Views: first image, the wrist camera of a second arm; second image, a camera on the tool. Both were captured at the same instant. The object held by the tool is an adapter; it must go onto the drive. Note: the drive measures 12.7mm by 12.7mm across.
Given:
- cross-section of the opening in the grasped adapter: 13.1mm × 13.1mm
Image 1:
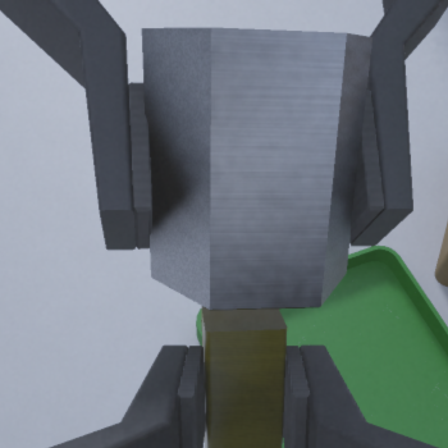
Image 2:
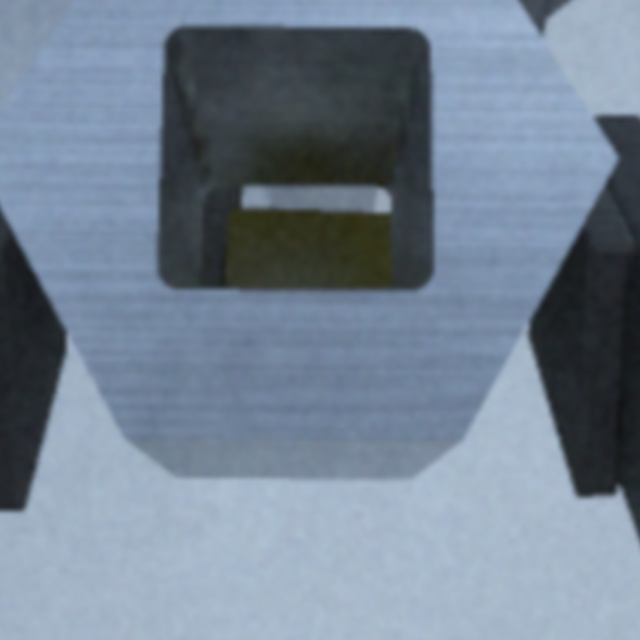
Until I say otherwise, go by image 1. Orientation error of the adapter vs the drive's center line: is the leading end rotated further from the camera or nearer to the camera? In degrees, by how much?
further, 2°
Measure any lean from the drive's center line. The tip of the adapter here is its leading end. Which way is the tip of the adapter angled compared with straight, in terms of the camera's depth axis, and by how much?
Away from the camera, 2°
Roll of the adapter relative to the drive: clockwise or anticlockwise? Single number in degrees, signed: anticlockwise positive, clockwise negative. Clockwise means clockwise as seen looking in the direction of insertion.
2
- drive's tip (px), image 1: (242, 315)
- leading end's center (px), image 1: (250, 277)
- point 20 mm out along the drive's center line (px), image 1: (243, 189)
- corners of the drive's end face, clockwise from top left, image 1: (201, 303), (274, 300), (288, 328), (205, 332)
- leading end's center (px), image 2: (296, 279)
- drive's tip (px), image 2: (312, 295)
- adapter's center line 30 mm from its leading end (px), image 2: (296, 175)
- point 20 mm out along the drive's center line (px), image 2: (322, 251)
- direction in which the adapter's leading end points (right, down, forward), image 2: [-0.03, 0.26, 0.96]
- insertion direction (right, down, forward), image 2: [-0.05, 0.23, 0.97]
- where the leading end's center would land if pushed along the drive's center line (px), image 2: (294, 292)
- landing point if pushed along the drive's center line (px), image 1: (250, 315)
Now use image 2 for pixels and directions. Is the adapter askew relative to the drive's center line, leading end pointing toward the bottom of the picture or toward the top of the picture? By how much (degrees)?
down, 2°
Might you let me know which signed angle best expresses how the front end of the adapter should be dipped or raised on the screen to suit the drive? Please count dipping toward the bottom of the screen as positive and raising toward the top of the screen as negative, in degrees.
-2°
